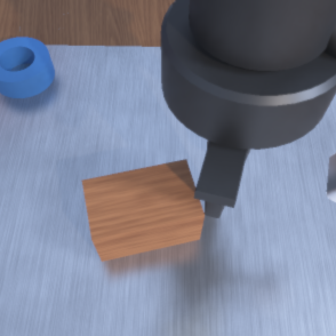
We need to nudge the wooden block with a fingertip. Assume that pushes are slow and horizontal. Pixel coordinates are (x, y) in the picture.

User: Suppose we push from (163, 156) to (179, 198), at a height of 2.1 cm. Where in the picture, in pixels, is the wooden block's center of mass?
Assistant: (143, 211)

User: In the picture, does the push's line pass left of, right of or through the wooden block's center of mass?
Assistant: Right of it

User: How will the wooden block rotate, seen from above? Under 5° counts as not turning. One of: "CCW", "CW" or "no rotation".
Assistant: CW
